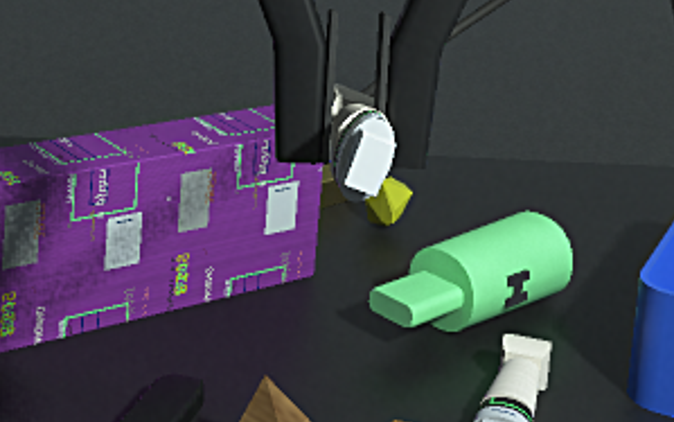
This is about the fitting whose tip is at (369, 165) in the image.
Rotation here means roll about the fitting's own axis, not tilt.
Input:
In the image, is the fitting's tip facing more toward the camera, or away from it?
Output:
Toward

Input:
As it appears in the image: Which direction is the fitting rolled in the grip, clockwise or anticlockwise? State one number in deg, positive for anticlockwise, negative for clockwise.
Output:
-18

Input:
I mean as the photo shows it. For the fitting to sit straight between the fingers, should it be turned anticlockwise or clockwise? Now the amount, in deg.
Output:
Anticlockwise, 18 degrees

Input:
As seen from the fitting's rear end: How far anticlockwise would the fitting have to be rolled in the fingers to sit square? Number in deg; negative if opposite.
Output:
-18
